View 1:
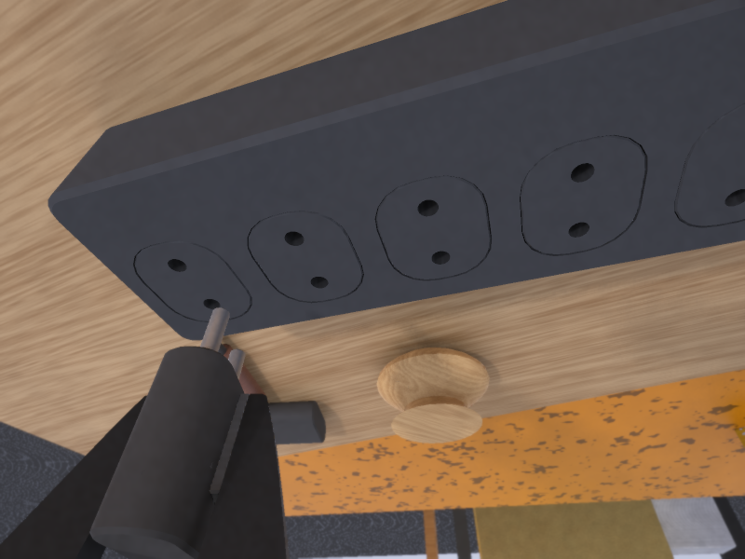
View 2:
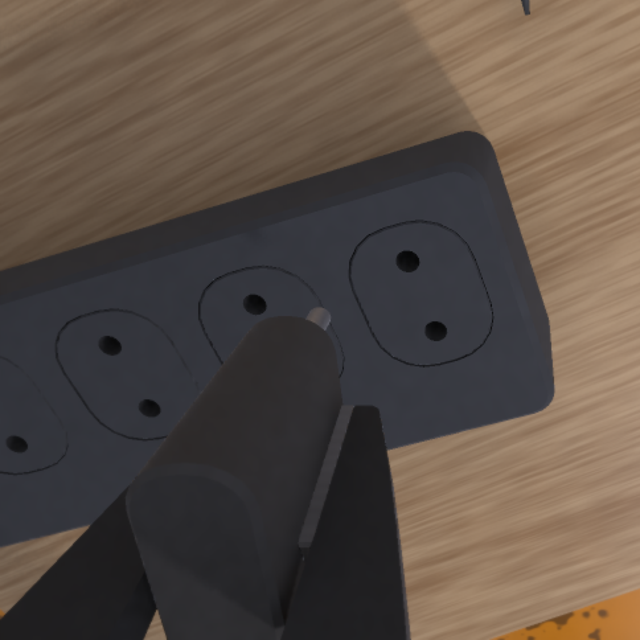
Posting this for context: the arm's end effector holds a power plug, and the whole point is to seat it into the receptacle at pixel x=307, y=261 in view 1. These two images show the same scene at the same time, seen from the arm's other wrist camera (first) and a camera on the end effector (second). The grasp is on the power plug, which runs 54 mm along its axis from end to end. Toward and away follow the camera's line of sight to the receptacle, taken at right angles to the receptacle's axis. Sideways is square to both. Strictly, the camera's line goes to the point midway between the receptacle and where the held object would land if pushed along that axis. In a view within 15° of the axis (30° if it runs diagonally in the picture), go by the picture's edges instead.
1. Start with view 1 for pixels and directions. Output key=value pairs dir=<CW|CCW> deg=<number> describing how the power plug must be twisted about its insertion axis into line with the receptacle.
dir=CCW deg=17

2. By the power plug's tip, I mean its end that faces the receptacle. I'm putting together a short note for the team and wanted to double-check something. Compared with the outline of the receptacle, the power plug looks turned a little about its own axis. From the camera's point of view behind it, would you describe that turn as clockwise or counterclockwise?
Clockwise

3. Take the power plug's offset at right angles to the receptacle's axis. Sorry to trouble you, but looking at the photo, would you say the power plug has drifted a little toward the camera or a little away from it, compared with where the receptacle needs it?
away

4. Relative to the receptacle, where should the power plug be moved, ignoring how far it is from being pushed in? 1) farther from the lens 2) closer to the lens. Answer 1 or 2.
2

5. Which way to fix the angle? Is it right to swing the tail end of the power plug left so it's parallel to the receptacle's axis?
No

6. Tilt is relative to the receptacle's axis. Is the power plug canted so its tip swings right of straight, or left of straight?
Right

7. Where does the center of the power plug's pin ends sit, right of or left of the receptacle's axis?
Left

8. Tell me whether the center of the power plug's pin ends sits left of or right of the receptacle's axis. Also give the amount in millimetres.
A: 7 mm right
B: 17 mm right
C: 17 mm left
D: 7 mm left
C
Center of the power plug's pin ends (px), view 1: (230,333)
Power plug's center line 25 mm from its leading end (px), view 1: (203,418)
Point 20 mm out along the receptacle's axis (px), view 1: (299,314)
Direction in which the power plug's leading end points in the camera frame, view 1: [0.03, -0.73, 0.68]
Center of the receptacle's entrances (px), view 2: (272,338)
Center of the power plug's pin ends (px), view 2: (326,356)
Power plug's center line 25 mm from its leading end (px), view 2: (285,437)
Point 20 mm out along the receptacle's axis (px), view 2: (236,387)
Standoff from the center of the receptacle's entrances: 21 mm
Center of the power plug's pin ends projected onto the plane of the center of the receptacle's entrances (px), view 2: (352,310)
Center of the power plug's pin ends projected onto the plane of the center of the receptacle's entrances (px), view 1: (245,278)
